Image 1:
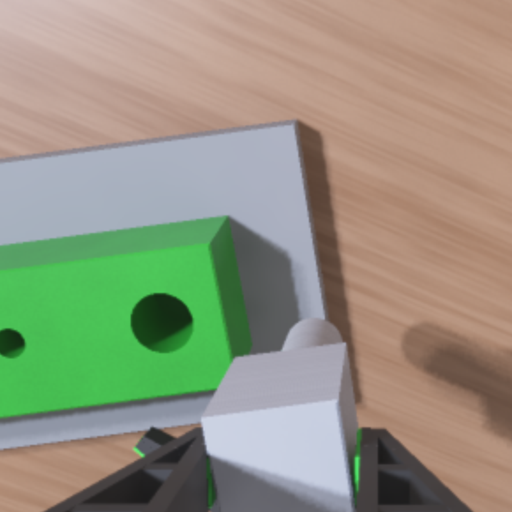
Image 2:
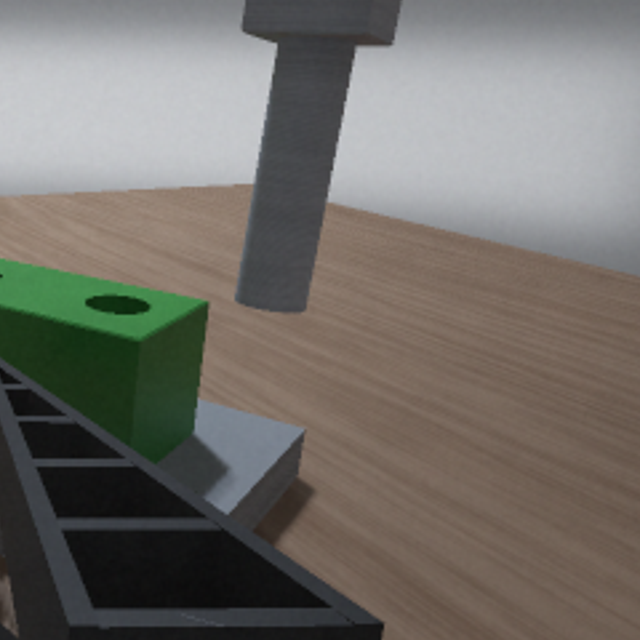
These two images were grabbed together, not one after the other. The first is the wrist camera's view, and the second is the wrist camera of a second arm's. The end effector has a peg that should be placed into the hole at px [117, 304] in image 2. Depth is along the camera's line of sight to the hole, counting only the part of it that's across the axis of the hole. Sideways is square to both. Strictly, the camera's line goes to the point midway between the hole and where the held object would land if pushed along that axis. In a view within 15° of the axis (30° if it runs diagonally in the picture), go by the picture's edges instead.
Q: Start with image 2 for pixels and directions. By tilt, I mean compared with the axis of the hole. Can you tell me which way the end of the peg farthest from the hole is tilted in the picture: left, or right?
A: Right
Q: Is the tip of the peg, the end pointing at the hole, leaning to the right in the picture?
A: No
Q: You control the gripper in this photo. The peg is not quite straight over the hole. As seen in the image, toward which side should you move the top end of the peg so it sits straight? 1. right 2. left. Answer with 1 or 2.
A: 2
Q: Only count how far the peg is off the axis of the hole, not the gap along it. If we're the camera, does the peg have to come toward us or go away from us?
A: away from us
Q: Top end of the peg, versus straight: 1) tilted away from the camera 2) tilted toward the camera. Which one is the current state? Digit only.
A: 1
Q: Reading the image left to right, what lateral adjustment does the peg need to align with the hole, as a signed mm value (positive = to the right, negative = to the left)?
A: -33.0 mm
